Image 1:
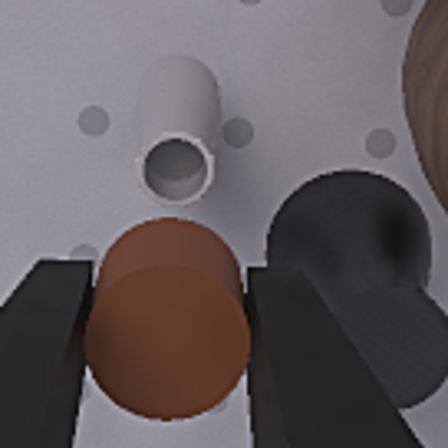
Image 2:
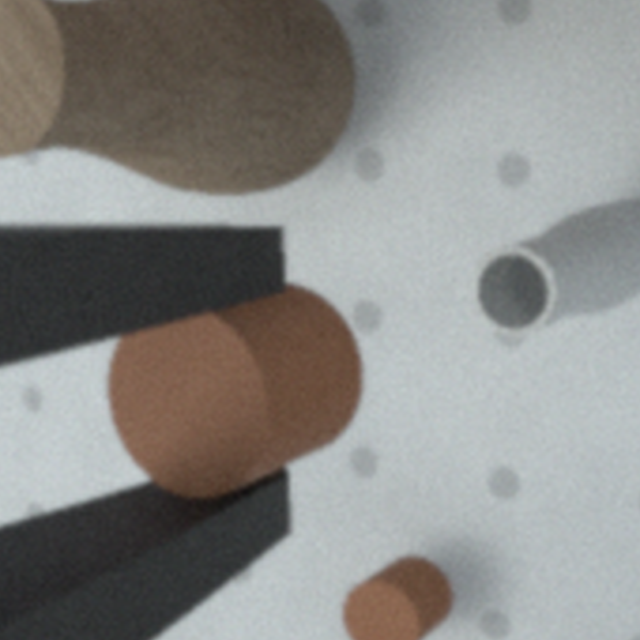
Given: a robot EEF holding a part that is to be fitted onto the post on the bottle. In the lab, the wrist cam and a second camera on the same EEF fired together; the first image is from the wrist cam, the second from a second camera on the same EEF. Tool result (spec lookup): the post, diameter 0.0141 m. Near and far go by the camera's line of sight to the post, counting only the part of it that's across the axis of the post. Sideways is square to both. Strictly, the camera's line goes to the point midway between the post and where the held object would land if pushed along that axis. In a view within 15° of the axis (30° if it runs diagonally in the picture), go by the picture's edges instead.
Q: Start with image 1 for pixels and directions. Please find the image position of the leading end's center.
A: [169, 287]

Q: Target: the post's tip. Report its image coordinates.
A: [175, 170]

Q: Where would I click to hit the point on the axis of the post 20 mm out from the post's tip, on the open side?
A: [174, 201]

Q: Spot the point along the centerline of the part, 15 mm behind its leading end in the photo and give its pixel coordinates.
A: [167, 332]

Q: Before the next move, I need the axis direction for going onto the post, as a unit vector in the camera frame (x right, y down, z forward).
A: [-0.03, -0.20, 0.98]

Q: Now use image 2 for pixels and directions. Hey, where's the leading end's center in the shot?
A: [287, 368]

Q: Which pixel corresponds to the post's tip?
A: [512, 291]

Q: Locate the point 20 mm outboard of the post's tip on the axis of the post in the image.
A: [460, 311]

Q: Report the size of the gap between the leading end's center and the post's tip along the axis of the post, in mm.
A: 63.0 mm

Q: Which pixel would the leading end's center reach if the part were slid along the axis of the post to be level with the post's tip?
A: [504, 291]

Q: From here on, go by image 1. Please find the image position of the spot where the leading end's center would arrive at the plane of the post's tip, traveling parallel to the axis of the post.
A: [175, 162]
